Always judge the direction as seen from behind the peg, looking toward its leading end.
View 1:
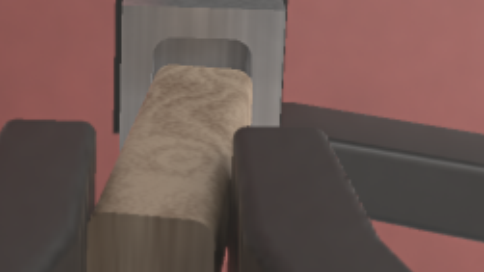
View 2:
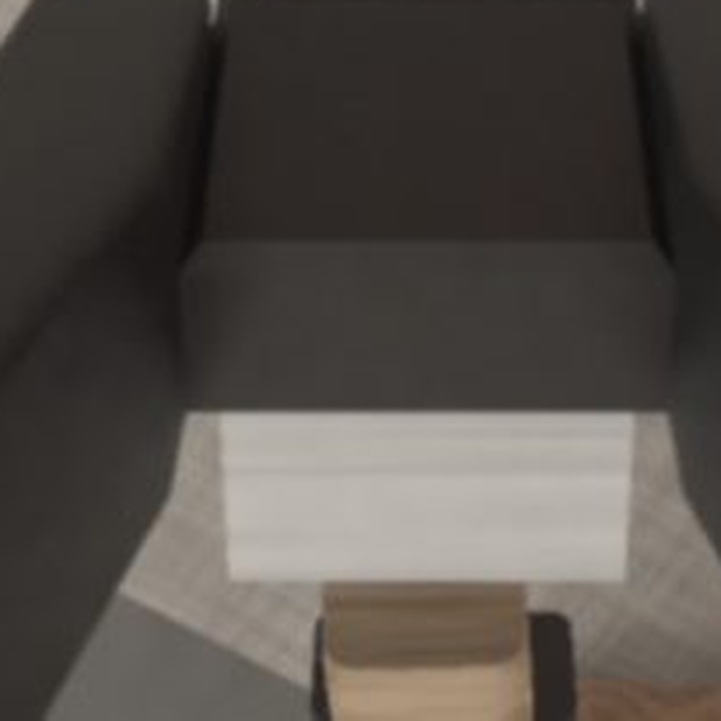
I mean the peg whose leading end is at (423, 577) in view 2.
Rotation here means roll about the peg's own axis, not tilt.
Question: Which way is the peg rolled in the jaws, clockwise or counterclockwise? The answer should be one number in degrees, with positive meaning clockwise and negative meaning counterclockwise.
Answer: 0
